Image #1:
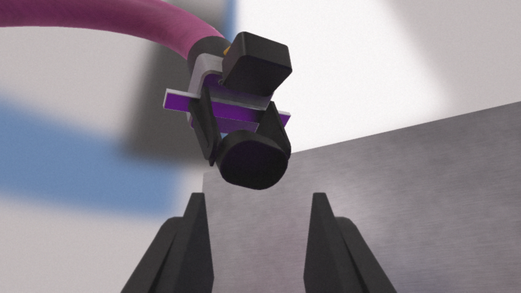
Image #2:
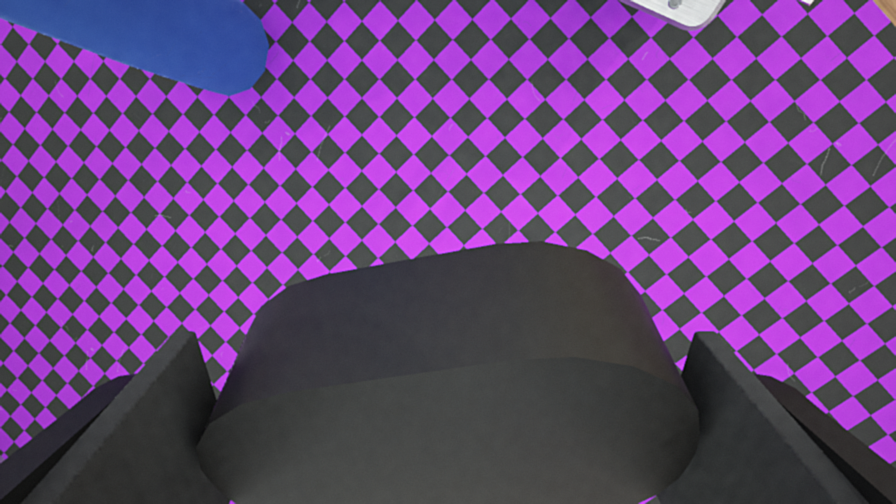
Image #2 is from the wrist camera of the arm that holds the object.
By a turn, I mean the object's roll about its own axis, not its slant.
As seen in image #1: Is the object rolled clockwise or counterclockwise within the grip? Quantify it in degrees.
Clockwise, 13 degrees

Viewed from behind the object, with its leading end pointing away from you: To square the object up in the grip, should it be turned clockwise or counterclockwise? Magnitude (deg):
Clockwise, 13 degrees

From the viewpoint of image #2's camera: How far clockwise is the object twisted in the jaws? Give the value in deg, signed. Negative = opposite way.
-13

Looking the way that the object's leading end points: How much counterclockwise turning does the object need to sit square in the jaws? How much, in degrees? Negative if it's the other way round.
-13
